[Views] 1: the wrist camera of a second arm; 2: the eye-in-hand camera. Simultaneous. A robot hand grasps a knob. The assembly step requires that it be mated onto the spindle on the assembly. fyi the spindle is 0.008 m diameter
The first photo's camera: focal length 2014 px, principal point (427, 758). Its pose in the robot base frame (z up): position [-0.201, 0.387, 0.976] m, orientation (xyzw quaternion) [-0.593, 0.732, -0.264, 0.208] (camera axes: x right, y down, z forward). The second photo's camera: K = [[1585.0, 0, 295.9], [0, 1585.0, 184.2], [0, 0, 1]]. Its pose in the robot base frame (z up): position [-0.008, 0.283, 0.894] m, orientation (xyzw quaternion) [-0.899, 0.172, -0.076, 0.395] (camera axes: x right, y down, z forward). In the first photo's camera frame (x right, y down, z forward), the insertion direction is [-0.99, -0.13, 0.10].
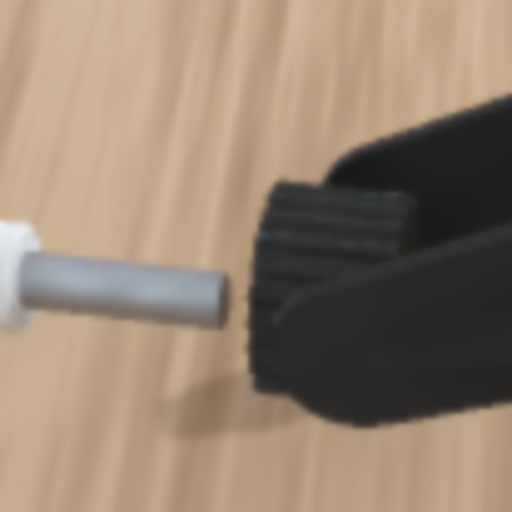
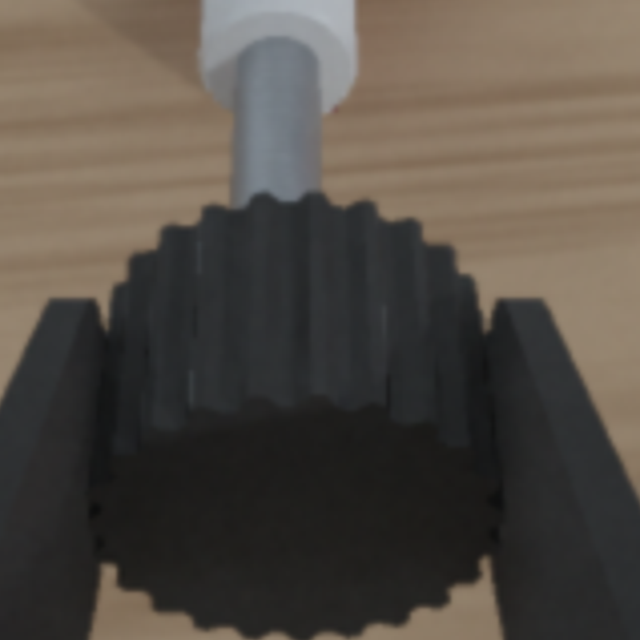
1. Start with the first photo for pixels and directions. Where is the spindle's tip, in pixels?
(224, 301)

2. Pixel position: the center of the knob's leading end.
(269, 288)

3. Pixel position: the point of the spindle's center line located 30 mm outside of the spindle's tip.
(440, 325)

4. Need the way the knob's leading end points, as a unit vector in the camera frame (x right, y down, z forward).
[-0.99, -0.14, 0.09]

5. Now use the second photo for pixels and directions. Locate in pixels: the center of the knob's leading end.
(295, 327)

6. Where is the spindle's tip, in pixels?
(275, 286)

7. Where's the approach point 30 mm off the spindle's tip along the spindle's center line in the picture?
(270, 612)

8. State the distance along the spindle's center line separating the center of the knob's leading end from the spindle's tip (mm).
6.1 mm

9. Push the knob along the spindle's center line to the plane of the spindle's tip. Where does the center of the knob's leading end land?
(295, 270)

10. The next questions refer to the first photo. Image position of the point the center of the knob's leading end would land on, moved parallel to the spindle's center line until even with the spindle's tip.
(226, 283)

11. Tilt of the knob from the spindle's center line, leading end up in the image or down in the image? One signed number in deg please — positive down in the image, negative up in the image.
0

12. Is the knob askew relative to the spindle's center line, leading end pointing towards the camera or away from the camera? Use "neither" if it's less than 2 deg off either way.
neither
